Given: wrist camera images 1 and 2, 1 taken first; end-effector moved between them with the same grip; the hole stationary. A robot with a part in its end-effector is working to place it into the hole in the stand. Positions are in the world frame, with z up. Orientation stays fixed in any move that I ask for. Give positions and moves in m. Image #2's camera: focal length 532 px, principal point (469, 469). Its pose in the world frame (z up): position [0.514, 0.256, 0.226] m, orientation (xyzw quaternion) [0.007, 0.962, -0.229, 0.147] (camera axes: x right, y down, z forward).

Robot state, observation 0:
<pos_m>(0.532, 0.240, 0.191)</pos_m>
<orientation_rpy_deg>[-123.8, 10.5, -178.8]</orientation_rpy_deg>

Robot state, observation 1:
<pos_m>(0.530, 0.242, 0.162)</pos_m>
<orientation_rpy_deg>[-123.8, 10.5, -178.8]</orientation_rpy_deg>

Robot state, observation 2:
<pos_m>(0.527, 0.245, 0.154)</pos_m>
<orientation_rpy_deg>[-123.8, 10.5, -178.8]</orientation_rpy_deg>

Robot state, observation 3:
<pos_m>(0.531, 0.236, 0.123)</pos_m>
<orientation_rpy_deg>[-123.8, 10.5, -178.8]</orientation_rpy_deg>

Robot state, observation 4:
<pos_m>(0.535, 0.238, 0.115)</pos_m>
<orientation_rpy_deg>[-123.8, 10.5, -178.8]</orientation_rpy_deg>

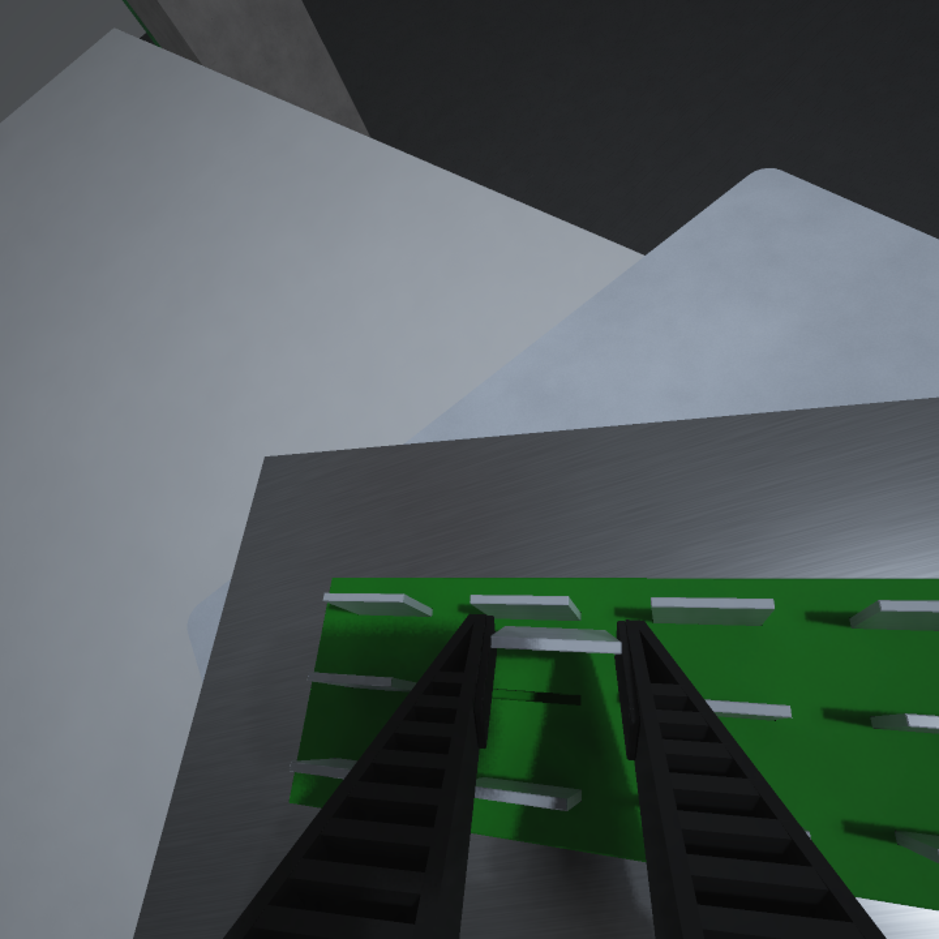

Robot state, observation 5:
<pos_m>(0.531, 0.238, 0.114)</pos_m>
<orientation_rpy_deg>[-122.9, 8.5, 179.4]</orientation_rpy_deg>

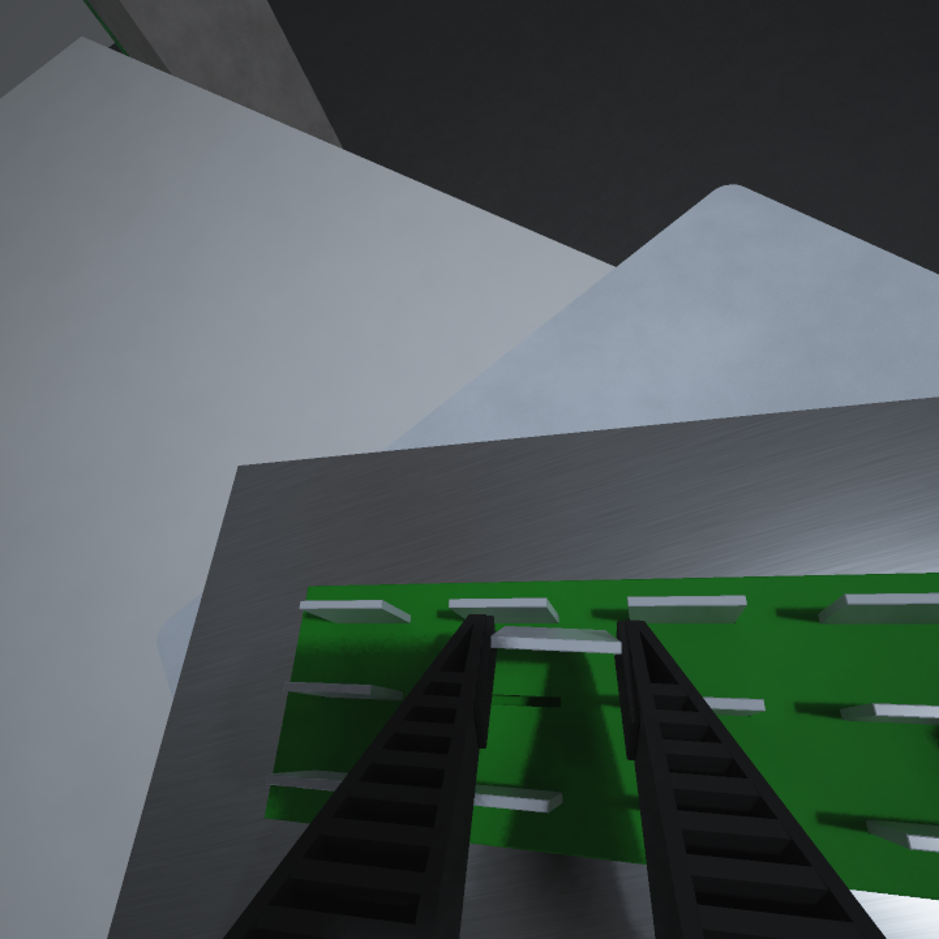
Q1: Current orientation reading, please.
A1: [-122.9, 8.5, 179.4]
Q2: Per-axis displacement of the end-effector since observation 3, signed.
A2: (0.000, 0.002, -0.009)
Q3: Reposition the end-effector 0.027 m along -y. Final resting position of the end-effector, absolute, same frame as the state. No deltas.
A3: (0.531, 0.211, 0.114)
